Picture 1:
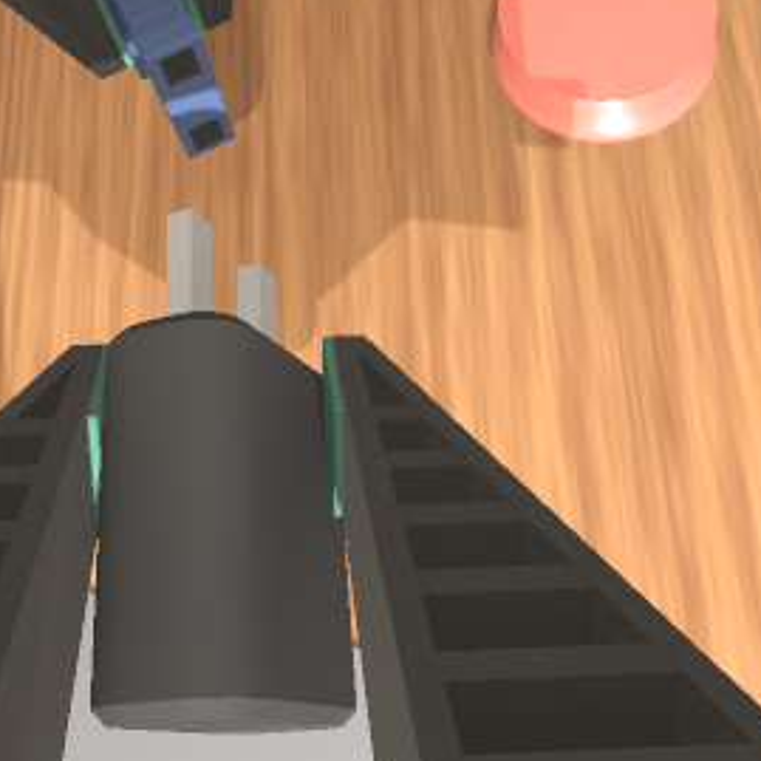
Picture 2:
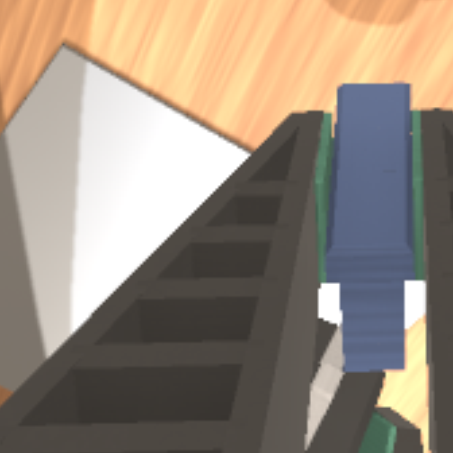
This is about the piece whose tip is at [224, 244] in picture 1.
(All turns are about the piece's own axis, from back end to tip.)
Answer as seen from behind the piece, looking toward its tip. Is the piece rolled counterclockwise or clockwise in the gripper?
counterclockwise

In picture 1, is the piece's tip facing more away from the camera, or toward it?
away

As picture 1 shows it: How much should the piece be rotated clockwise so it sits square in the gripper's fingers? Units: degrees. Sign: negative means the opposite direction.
26

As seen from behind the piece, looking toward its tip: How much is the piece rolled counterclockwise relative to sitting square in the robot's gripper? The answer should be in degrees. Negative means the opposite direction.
26
